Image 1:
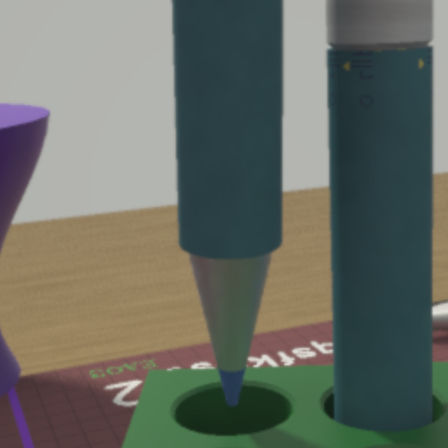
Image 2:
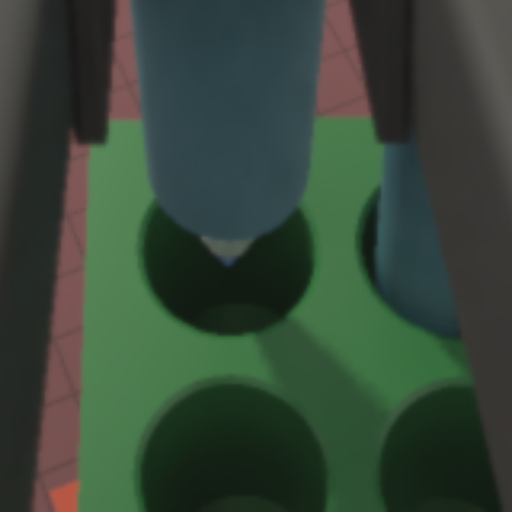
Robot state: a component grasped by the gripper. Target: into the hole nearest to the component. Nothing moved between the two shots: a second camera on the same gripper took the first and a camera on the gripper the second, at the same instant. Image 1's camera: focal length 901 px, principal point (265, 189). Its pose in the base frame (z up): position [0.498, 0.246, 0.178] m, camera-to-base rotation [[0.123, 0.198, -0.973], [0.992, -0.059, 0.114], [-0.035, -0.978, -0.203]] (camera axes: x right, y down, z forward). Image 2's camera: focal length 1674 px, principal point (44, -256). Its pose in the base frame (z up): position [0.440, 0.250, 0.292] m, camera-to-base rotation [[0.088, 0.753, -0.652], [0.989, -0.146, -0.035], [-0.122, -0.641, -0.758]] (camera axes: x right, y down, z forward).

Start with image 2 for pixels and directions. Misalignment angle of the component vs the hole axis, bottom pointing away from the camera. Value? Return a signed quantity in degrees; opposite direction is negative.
4
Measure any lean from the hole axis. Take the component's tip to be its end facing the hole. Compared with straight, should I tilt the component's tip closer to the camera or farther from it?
Closer to the camera.
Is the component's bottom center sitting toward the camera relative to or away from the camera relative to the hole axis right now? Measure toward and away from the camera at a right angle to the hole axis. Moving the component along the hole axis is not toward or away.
Toward
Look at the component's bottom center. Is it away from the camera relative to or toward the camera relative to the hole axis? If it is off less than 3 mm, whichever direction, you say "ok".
ok
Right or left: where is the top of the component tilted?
right
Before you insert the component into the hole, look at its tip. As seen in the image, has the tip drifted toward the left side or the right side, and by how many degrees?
The left side, 2 degrees
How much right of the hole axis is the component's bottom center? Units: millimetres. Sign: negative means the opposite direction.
0
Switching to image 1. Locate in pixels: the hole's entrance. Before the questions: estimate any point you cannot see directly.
(233, 406)
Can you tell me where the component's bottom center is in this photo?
(232, 403)
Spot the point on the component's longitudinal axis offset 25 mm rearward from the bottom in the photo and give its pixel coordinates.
(230, 255)
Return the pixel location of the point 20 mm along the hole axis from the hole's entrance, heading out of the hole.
(227, 287)
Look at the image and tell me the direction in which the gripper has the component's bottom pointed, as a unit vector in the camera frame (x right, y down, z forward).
[0.00, 0.96, 0.27]
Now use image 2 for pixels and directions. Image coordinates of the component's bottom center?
(227, 257)
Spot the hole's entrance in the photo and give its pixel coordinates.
(228, 248)
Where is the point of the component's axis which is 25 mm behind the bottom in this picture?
(227, 169)
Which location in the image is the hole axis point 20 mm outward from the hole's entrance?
(220, 166)
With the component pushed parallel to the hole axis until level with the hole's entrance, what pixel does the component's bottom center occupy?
(228, 262)
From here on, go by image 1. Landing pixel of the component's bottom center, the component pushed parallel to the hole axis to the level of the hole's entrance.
(232, 410)
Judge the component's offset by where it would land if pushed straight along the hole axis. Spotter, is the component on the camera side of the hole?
Yes
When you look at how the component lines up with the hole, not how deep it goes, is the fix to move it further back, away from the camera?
Yes
